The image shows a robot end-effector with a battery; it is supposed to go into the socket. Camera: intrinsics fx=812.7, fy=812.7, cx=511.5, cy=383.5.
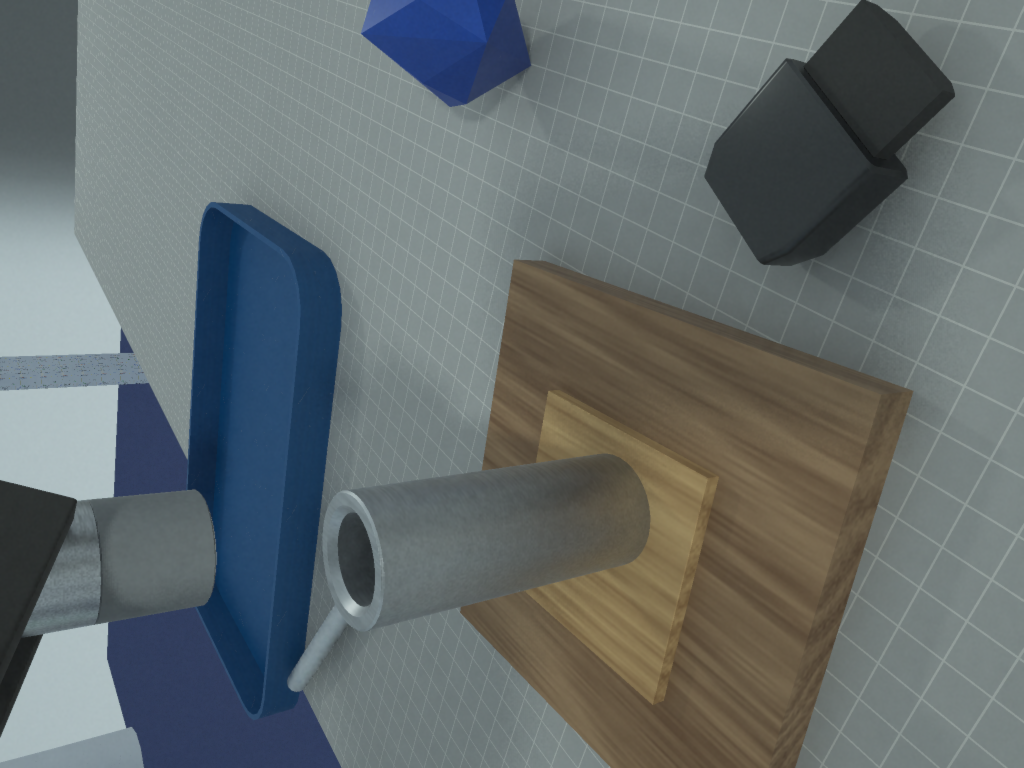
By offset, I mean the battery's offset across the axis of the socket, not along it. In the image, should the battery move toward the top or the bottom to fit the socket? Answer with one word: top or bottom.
bottom

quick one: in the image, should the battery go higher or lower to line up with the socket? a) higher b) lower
b

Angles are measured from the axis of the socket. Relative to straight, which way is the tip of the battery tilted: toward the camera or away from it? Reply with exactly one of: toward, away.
away

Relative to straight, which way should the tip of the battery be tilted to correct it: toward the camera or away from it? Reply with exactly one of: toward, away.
toward

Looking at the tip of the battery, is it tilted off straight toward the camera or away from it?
Away

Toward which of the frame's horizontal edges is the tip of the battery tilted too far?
Toward the bottom edge

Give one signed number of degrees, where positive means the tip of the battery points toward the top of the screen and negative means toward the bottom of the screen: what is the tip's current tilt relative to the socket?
-2

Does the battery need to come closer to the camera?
No.
